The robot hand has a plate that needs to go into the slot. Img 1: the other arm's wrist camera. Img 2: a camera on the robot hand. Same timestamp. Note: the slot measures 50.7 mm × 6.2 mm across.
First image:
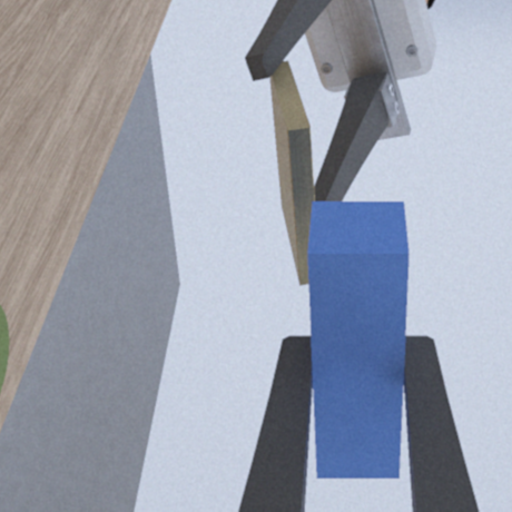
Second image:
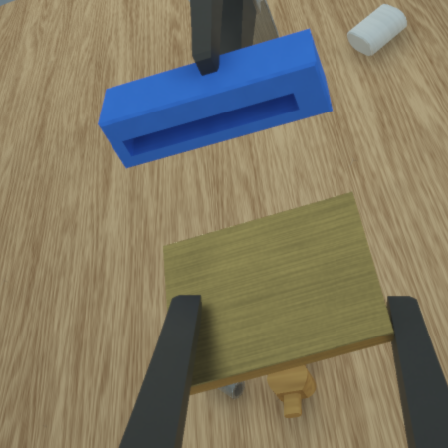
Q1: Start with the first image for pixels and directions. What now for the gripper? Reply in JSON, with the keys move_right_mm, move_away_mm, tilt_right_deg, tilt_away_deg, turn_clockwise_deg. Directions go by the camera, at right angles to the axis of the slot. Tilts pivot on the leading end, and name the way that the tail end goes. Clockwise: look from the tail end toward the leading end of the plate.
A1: {"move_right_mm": 12.3, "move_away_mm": 8.6, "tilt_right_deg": 13, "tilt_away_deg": 2, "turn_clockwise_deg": -1}
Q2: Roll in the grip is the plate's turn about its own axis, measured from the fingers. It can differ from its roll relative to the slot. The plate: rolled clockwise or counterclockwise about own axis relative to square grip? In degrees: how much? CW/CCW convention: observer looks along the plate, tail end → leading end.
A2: 13 degrees counterclockwise
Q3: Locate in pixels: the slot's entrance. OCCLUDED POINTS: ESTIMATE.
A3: (350, 324)
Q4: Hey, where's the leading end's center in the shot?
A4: (304, 211)
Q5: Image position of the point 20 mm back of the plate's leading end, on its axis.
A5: (292, 167)
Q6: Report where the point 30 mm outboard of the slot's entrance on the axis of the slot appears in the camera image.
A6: (351, 239)
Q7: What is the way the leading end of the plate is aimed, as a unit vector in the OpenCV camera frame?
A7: [0.23, 0.50, -0.84]
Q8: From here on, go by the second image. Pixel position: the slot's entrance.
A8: (210, 125)
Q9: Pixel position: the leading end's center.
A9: (259, 223)
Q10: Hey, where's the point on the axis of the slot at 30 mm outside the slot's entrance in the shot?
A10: (208, 205)
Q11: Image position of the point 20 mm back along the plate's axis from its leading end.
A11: (272, 298)
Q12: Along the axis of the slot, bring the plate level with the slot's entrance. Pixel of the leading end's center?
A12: (255, 146)
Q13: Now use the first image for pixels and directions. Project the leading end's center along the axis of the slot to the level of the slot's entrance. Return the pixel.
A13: (296, 292)
